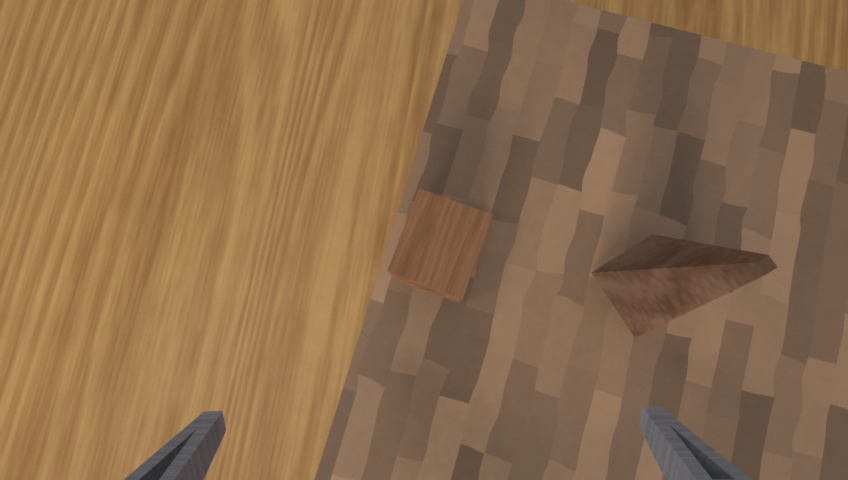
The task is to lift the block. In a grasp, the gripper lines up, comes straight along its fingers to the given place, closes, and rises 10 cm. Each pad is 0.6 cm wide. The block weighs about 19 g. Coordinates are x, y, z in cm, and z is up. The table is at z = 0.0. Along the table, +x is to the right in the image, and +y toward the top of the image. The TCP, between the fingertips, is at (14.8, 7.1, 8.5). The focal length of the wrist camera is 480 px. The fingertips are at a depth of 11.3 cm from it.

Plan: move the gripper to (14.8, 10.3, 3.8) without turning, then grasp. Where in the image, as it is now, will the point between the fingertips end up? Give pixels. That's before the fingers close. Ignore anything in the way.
(429, 293)

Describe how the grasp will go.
The fingers miss it, and close on air.

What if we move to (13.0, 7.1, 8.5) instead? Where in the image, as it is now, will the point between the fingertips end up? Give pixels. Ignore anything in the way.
(356, 418)

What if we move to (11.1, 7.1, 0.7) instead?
(337, 379)
